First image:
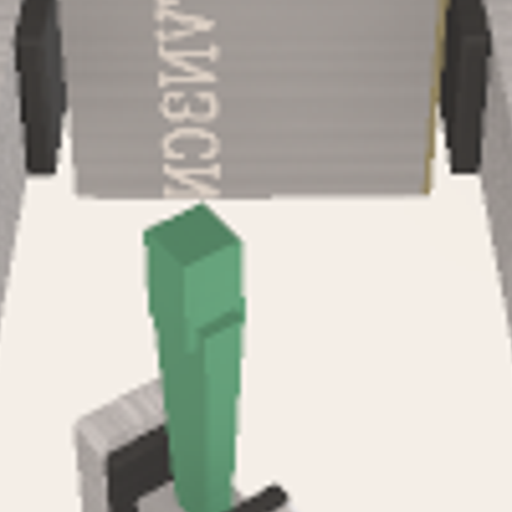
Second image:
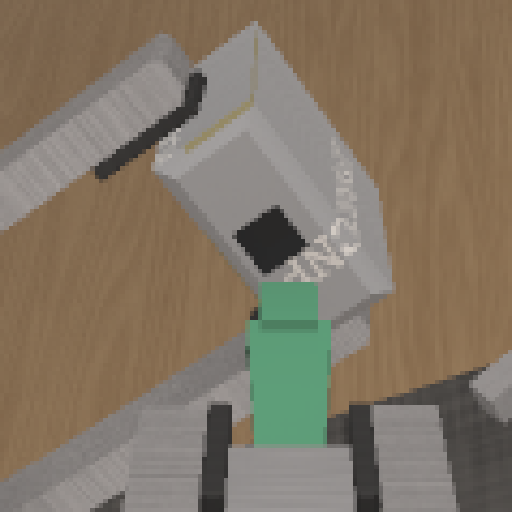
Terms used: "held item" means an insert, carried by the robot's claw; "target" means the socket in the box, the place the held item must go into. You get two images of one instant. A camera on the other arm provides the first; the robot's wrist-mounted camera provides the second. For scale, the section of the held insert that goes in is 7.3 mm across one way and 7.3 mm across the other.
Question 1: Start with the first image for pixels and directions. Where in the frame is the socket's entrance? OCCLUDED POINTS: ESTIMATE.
(254, 164)
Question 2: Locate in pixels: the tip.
(193, 234)
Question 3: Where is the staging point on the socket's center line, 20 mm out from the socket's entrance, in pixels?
(255, 307)
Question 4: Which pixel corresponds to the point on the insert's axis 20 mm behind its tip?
(198, 369)
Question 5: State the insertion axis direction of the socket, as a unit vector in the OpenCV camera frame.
[0.00, -0.80, -0.59]
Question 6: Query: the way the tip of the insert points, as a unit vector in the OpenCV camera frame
[0.00, -0.80, -0.59]
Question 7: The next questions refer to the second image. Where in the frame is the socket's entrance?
(270, 240)
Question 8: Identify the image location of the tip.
(289, 305)
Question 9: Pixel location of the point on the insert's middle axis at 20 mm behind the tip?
(289, 377)
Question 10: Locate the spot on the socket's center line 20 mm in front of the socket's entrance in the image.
(269, 304)
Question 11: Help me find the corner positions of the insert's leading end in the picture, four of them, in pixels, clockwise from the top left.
(261, 280), (317, 280), (316, 330), (261, 330)
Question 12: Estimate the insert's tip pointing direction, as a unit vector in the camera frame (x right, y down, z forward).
[-0.02, -0.53, 0.85]
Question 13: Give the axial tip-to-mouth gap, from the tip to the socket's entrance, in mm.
7.9
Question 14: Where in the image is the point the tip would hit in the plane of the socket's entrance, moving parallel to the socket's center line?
(289, 281)
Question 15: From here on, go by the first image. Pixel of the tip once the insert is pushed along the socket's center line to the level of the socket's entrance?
(191, 175)
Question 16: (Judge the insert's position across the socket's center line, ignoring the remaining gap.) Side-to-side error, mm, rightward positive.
-6.3 mm
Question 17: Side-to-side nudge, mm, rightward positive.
6.3 mm
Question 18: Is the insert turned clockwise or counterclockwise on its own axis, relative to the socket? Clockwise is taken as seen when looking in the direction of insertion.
clockwise
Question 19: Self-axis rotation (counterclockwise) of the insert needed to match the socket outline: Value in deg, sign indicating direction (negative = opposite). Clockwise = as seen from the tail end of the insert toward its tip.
36
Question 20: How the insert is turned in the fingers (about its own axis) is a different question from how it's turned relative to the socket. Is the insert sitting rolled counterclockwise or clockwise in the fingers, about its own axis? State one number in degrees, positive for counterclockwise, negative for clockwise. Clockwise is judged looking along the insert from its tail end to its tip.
0
